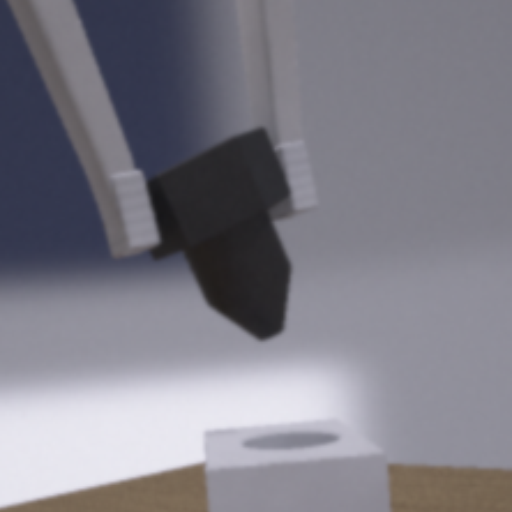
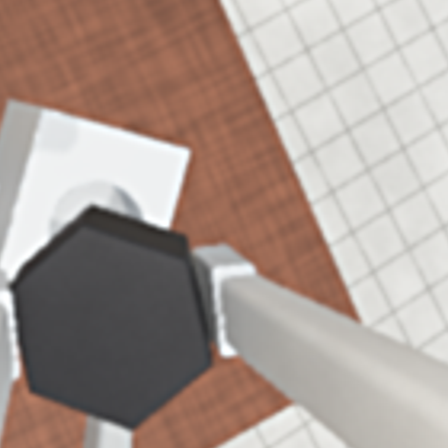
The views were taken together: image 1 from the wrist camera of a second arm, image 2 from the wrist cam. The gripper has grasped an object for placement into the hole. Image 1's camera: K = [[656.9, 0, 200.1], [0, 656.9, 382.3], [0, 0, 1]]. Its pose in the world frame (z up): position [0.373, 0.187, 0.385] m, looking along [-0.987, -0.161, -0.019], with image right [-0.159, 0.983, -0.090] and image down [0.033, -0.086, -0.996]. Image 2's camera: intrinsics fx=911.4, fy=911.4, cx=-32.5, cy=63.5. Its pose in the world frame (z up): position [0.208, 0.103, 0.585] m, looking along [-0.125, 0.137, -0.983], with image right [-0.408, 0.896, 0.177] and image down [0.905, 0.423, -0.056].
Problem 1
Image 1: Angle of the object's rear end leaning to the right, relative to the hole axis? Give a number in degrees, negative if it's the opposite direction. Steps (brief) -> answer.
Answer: Leading end at (271, 334)
30 mm back along its center line: (221, 224)
If it were straight, that would be at (261, 213)
The difference has a component of 40.1 px to the left
At about 4.11 px/mm, that's 40.1 / 4.11 = 9.8 mm
Its rear end leans asin(9.8 / 30) = 19° that way, so its leading end points to the right
Final answer: -19
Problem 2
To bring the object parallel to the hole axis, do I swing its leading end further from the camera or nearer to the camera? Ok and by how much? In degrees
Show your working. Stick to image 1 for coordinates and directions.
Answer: If it were straight, the object would be seen about 88° from end-on
It's seen about 77° from end-on
Its rear end leans 88 - 77 = 11° nearer to the camera, so its leading end points further from the camera
Final answer: Nearer, 11 deg
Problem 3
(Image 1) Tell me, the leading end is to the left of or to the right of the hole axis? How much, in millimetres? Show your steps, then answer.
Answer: Leading end at (271, 334), hole at (290, 438)
Gap along the axis ≈ 26.9 mm
Pushed straight in, it lands at (280, 440)
Its miss has a component of 9.9 px to the left
Scale that way ≈ 3.94 px/mm
Offset = 9.9 / 3.94 = 2.5 mm
Final answer: Left, 2.5 mm
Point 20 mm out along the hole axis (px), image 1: (283, 361)
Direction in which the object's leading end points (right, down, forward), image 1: [0.43, 0.87, 0.24]
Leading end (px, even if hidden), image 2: (122, 256)
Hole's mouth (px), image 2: (98, 232)
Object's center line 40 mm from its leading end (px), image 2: (109, 316)
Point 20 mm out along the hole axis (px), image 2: (124, 249)
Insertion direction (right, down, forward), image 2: [-0.16, -0.01, 0.99]
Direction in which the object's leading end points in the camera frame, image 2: [0.23, -0.06, 0.97]
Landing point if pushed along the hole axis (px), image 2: (88, 232)
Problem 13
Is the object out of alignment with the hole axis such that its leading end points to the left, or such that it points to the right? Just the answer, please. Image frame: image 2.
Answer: Right
